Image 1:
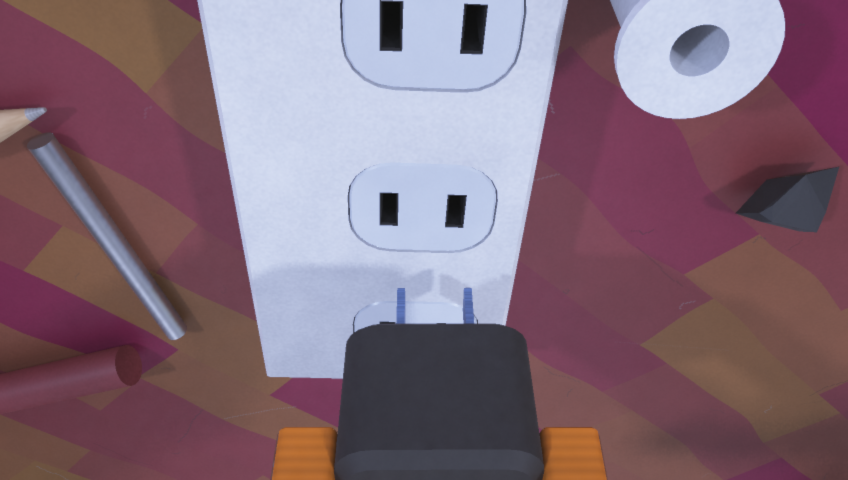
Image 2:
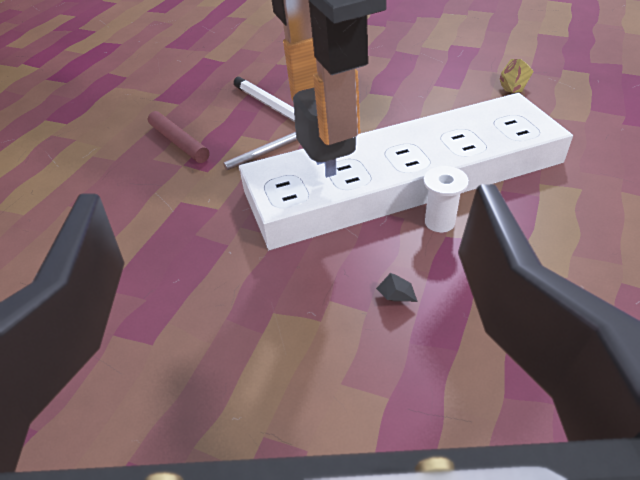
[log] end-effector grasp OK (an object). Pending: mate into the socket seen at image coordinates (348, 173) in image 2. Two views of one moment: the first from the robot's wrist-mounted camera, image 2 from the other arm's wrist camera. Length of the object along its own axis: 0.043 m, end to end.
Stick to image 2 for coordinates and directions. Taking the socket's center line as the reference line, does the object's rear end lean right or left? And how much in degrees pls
right, 1.7°
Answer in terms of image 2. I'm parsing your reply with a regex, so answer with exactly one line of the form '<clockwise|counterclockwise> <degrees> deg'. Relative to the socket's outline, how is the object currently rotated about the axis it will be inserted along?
counterclockwise 2.5 deg
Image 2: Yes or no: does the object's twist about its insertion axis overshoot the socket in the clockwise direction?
No
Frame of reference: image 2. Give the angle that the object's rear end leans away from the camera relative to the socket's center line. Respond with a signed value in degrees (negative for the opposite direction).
0.4
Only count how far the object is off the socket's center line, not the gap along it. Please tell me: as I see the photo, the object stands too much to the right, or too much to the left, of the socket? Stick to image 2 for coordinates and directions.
Too much to the left
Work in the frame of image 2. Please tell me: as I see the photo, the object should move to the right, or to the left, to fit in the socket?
To the right
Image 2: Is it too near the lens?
Yes
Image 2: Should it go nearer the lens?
No
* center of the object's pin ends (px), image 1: (434, 297)
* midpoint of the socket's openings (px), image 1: (422, 210)
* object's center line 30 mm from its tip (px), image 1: (437, 432)
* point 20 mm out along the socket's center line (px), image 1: (422, 289)
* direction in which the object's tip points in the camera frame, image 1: [-0.01, -0.68, 0.74]
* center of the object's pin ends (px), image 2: (326, 169)
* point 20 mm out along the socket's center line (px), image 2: (347, 144)
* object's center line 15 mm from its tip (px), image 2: (325, 146)
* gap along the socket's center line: 10 mm
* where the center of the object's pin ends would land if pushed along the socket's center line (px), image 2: (327, 183)
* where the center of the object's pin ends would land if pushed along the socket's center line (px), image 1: (433, 262)
